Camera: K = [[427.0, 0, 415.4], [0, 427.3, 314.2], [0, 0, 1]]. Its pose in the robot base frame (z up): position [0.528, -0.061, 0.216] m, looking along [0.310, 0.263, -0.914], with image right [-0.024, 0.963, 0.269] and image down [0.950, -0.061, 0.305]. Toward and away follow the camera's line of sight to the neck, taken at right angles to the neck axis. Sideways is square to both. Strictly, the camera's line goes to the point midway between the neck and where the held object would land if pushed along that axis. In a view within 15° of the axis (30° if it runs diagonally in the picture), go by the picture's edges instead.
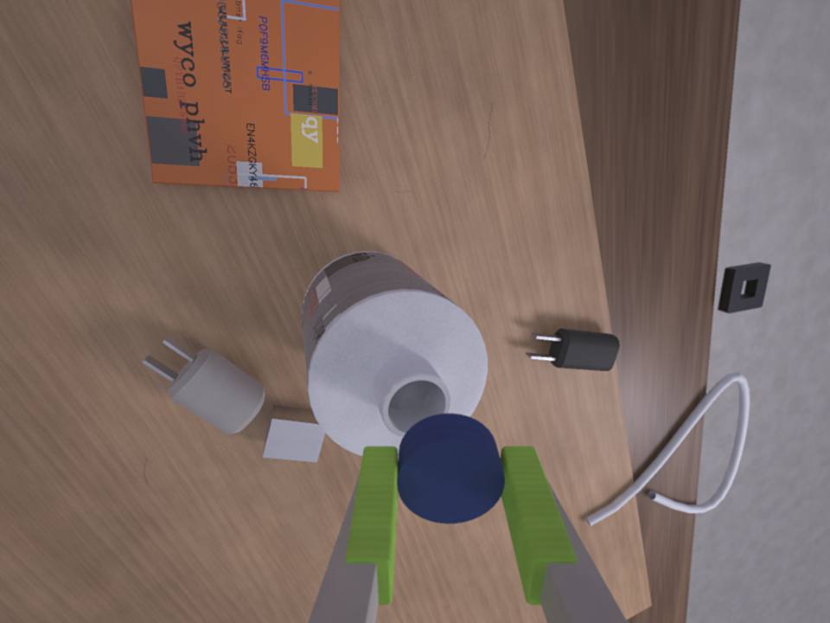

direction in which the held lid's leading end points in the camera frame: [0.00, -0.39, 0.92]
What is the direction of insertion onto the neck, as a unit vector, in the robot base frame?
[0.00, 0.00, -1.00]
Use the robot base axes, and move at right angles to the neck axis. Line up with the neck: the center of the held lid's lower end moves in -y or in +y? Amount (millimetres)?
4 mm -y
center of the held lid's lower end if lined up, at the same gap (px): (434, 439)
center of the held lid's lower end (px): (447, 453)
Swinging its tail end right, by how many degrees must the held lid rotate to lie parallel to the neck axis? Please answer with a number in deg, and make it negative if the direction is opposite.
16
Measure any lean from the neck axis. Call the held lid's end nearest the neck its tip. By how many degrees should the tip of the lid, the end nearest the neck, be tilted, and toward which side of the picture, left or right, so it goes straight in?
16° to the left
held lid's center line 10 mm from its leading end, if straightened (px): (460, 476)
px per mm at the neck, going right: 3.2
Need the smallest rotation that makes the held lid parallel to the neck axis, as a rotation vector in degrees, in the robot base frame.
[-15, -5, 0]
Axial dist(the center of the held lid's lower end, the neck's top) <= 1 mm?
no
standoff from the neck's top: 18 mm
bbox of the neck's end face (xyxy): [383, 375, 450, 438]
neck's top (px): (417, 407)
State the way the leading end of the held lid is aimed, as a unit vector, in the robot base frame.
[-0.08, 0.27, -0.96]
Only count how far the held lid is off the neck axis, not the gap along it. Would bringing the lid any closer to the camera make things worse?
No
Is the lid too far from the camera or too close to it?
Too far from the camera, by 7 mm.
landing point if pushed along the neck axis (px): (429, 420)
